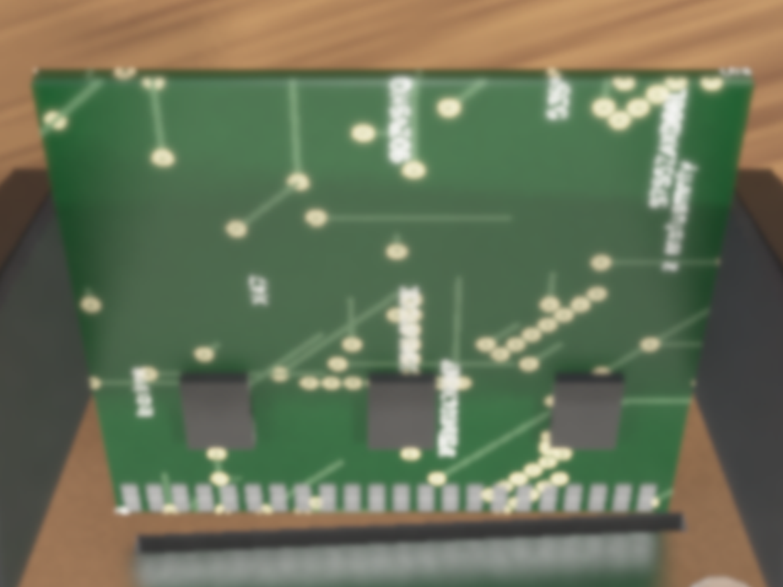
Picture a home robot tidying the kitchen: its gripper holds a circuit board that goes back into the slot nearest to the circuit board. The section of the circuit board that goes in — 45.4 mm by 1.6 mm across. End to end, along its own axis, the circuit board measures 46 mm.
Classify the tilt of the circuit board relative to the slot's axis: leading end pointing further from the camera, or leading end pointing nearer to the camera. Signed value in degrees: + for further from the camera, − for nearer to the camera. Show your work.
If it were straight, the circuit board would be seen about 38° from end-on
It's seen about 34° from end-on
Its back end leans 38 - 34 = 4° nearer to the camera, so its leading end points further from the camera
Final answer: 4
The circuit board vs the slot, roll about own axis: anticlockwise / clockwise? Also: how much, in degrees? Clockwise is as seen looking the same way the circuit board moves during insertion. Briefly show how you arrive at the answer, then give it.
Across its leading end, its midline runs from [123, 505] to [662, 505]
Matched to the slot, that would run from [122, 510] to [661, 500]
So it's rolled about 1° clockwise
Final answer: 1° clockwise
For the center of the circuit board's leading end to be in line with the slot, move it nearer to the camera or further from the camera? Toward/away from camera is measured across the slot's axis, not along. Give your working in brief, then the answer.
Leading end at [392, 505], slot at [409, 532]
Gap along the axis ≈ 2.1 mm
Pushed straight in, it lands at [393, 521]
Its miss has a component of 12.5 px further from the camera
Scale that way ≈ 10.0 px/mm
Offset = 12.5 / 10.0 = 1.2 mm
Final answer: nearer
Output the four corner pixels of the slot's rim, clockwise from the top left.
[137, 534], [683, 511], [687, 531], [134, 554]
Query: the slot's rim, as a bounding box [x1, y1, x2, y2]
[134, 511, 687, 554]
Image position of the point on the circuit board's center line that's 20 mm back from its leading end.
[392, 347]
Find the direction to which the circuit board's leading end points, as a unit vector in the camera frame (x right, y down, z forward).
[0.00, 0.76, 0.65]
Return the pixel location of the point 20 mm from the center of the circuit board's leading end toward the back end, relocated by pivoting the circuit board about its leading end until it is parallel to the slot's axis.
[381, 337]
